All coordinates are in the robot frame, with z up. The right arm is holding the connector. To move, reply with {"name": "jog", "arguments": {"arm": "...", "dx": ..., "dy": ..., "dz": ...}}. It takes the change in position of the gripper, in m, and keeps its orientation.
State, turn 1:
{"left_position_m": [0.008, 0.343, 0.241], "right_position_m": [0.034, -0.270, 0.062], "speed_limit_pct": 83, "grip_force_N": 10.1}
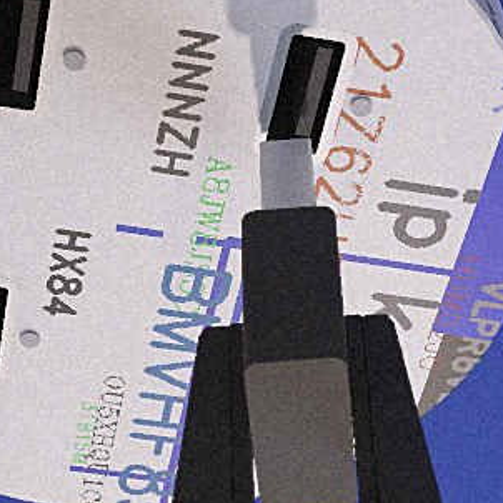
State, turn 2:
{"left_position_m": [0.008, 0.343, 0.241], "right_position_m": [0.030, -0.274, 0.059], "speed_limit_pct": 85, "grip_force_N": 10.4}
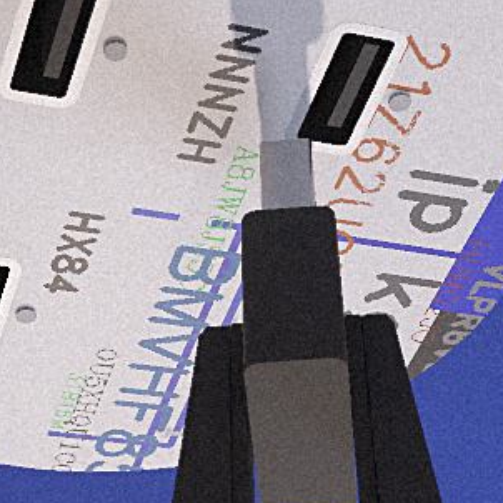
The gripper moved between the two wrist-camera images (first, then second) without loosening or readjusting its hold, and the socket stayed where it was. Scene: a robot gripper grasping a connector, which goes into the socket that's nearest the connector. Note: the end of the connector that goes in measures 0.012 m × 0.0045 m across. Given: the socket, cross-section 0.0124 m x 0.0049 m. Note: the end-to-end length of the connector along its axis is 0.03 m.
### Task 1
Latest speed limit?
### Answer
85%

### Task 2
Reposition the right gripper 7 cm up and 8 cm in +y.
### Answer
{"name": "jog", "arguments": {"arm": "right", "dx": 0.000, "dy": 0.080, "dz": 0.070}}

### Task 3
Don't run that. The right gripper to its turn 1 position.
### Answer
{"name": "jog", "arguments": {"arm": "right", "dx": 0.004, "dy": 0.004, "dz": 0.003}}
